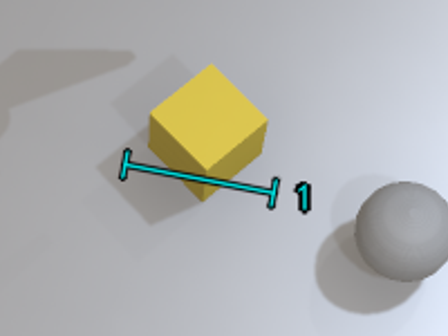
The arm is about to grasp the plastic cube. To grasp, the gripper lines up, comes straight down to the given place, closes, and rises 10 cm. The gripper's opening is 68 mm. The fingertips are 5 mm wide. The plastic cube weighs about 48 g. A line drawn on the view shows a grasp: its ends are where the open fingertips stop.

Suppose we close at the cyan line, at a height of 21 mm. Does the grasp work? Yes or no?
No
